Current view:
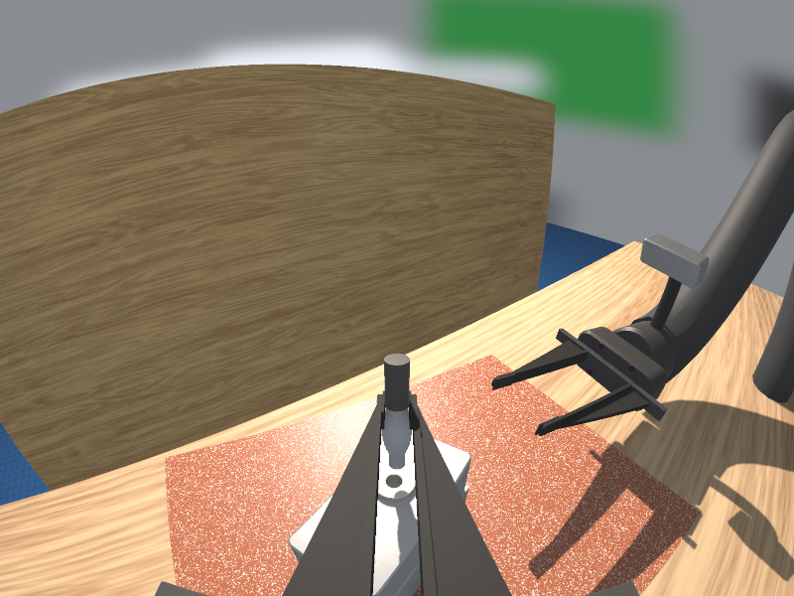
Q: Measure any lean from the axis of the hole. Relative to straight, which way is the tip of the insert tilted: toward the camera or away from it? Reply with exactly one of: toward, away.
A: toward
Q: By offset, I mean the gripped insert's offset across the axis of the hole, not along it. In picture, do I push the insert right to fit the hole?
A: No
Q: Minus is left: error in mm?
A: 1.6 mm
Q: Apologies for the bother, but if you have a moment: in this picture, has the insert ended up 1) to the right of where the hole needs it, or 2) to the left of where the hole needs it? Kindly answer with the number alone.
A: 1
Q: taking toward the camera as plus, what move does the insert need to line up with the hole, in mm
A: +2.7 mm
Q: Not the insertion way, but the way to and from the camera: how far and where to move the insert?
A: 2.7 mm closer to the camera
